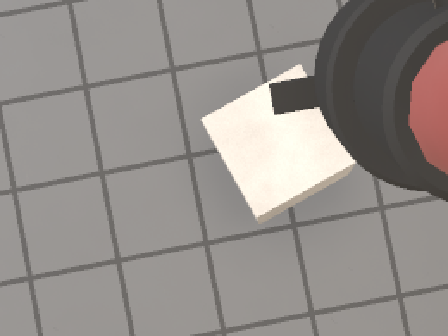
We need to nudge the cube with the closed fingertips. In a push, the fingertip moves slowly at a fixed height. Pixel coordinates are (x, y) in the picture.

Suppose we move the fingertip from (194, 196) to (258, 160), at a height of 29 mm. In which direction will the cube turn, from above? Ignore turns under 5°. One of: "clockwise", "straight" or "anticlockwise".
straight

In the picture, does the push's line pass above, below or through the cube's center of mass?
Through it

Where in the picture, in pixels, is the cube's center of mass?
(278, 148)

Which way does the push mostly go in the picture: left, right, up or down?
right
